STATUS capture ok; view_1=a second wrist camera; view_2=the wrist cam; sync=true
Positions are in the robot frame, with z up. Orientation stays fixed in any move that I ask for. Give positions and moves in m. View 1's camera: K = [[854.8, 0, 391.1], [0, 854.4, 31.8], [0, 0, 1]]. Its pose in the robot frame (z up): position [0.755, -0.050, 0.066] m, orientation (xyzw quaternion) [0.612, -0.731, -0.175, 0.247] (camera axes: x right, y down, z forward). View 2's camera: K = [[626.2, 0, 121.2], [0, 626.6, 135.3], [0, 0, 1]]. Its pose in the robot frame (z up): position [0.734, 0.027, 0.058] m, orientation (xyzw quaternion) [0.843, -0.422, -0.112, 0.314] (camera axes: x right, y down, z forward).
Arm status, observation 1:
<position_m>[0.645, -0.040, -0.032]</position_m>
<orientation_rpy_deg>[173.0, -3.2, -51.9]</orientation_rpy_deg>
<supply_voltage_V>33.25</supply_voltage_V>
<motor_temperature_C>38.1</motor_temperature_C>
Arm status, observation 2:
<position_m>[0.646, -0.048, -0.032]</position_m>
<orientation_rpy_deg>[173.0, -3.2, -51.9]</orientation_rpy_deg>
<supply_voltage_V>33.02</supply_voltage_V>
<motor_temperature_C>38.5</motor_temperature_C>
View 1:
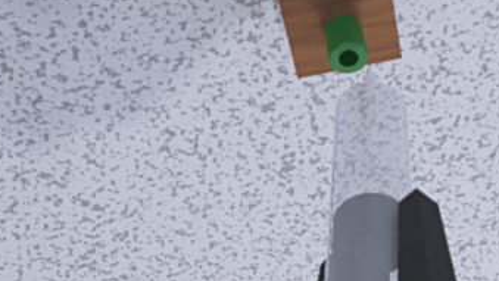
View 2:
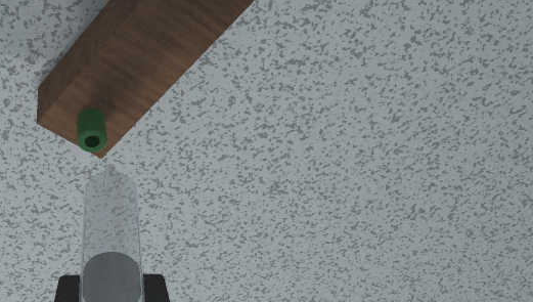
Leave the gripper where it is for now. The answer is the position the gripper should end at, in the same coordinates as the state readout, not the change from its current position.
[0.646, -0.048, -0.032]
